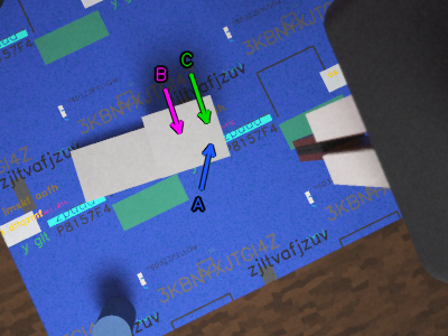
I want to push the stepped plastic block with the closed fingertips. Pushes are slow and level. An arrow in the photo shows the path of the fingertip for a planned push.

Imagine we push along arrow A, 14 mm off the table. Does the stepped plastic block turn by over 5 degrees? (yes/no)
yes
